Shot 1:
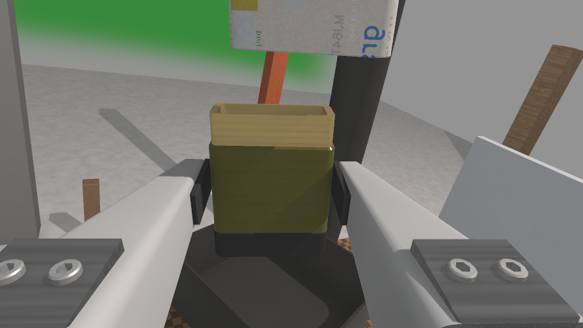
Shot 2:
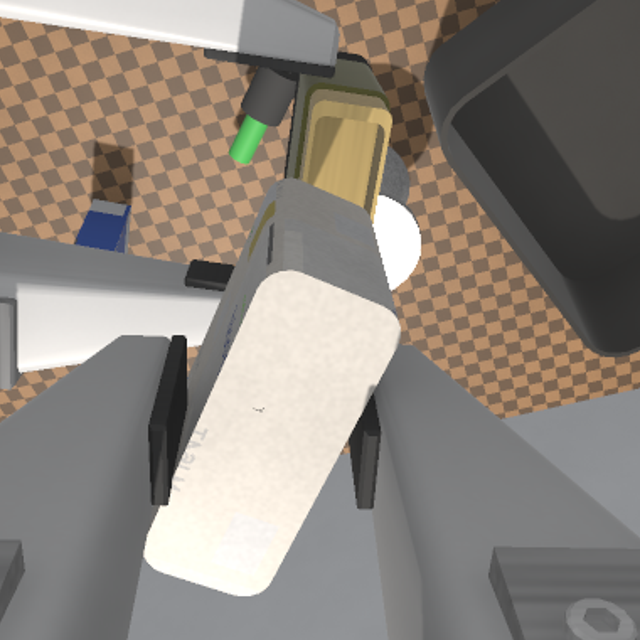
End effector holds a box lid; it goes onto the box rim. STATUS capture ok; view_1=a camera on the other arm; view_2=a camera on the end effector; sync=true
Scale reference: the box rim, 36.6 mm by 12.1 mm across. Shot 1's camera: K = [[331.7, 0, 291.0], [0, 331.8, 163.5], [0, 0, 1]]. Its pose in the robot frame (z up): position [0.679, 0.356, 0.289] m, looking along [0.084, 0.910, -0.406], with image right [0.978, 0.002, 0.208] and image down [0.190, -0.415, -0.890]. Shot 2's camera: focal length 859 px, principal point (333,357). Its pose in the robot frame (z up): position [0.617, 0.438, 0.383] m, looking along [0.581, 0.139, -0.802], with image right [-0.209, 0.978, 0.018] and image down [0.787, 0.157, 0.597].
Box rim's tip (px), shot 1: (272,109)
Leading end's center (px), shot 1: (310,50)
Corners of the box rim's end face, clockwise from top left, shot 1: (215,102), (329,105), (336,116), (208,113)
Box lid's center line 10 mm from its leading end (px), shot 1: (312,7)
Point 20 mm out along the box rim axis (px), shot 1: (274,38)
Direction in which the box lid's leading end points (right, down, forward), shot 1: [-0.03, 0.90, 0.43]
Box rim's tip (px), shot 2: (335,222)
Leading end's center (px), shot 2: (271,317)
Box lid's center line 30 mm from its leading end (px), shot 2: (265,426)
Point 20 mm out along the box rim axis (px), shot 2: (343,268)
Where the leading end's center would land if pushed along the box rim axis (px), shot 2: (272,270)
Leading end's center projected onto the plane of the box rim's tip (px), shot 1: (306,118)
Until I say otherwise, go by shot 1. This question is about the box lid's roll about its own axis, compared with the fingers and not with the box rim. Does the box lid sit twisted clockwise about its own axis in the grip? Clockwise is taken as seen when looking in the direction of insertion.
Yes
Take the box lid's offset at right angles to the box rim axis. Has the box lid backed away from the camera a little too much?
No
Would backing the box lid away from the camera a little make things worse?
No
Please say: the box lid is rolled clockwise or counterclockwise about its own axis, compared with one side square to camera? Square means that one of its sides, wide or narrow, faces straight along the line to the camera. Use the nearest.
Clockwise
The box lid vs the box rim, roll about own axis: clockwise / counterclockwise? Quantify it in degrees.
Clockwise, 16°
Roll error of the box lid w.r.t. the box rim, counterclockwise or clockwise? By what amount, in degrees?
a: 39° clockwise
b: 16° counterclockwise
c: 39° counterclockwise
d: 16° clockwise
d
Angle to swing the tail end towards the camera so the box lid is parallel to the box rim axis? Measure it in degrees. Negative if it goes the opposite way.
-1
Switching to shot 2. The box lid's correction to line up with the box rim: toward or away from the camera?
Toward
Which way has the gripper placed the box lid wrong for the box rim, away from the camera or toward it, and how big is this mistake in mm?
Away from the camera, 7.5 mm.
